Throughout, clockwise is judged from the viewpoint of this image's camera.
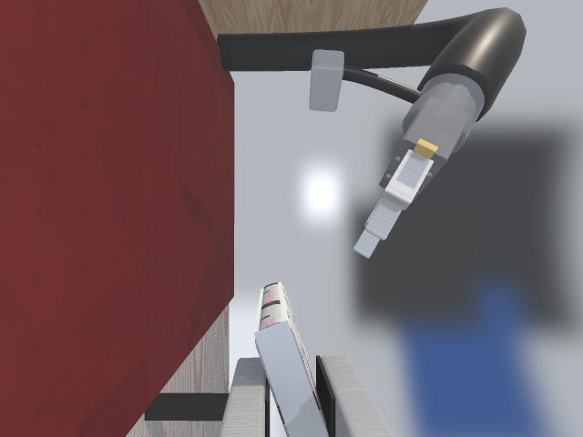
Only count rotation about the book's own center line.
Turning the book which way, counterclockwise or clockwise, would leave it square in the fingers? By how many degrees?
Clockwise, 19°
